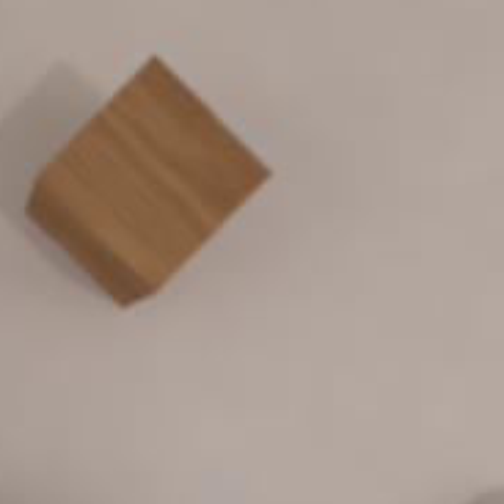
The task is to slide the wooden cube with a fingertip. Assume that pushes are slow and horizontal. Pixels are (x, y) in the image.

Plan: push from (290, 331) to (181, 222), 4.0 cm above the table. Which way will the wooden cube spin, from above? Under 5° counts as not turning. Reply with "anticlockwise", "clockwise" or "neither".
neither
